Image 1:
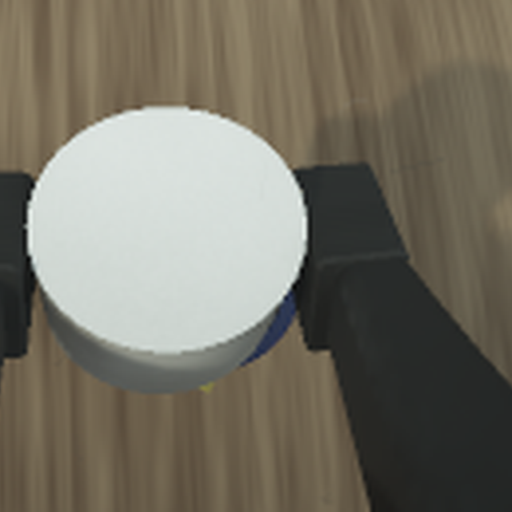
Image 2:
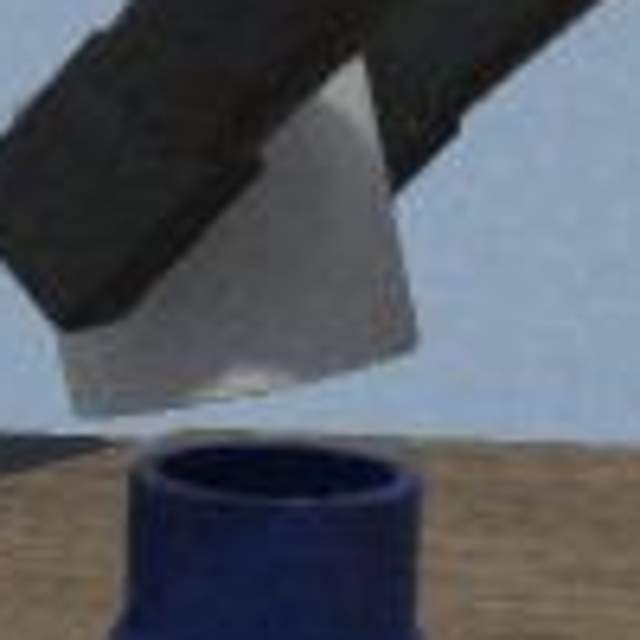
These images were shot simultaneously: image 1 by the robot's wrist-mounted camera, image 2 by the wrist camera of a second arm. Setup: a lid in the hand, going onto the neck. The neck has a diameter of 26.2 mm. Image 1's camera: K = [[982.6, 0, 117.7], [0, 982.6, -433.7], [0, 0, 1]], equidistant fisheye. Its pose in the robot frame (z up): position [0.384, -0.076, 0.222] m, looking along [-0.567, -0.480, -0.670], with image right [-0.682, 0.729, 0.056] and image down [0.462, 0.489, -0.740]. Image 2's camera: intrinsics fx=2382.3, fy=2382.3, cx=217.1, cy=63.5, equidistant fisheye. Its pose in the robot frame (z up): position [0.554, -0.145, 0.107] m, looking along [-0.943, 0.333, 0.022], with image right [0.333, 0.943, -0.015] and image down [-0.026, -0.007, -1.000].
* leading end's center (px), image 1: [159, 289]
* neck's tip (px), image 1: [207, 287]
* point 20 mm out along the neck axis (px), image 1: [223, 283]
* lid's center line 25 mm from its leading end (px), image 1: [166, 230]
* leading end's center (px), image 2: [247, 381]
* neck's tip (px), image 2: [276, 470]
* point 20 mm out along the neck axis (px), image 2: [285, 245]
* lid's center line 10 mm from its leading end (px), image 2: [223, 266]
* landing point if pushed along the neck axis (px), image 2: [242, 486]
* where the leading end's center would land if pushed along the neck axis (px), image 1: [155, 290]
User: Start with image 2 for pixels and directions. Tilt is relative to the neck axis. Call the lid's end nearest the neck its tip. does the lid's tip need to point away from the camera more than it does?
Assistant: yes
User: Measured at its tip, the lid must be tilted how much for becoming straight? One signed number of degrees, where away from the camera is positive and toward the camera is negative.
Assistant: +6°
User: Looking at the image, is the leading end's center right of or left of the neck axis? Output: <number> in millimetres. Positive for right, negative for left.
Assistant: -3
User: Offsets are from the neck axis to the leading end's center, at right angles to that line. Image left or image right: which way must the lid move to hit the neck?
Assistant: Image right
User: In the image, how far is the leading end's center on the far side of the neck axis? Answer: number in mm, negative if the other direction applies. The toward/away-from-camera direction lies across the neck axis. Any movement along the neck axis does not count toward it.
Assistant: -7
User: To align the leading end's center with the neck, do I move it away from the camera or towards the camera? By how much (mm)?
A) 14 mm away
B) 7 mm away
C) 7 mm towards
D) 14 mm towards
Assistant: B
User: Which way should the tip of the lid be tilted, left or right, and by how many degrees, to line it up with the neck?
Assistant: Left, 14 degrees
